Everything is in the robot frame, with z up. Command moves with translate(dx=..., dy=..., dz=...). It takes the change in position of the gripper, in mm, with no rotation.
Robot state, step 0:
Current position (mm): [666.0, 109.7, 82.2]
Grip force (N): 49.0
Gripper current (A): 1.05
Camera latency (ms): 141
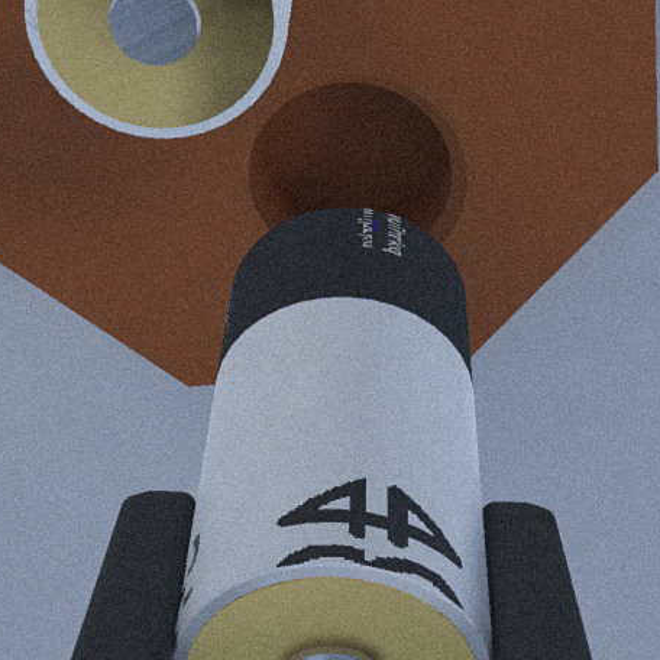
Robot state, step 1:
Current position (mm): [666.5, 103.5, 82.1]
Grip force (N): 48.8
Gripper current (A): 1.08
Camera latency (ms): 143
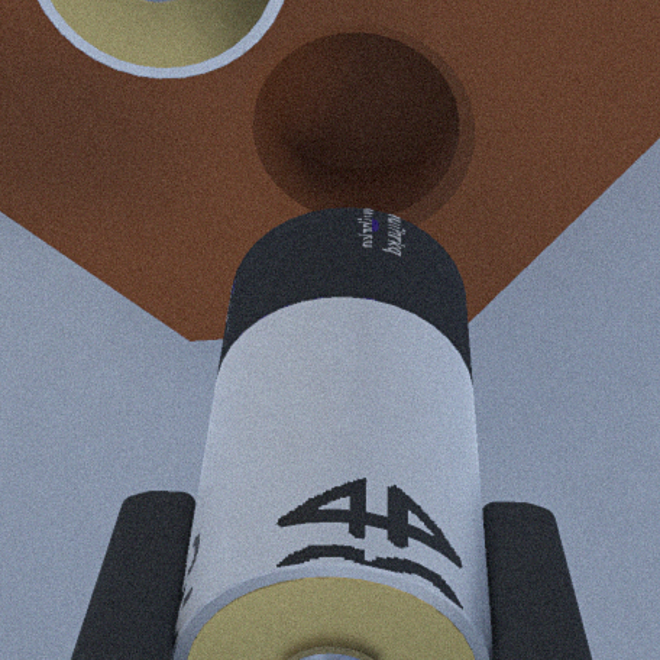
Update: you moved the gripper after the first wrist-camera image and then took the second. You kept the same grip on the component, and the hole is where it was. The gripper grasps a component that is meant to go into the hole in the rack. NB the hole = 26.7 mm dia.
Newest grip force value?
48.8 N

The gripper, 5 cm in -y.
translate(dx=0.0, dy=-50.0, dz=0.0)
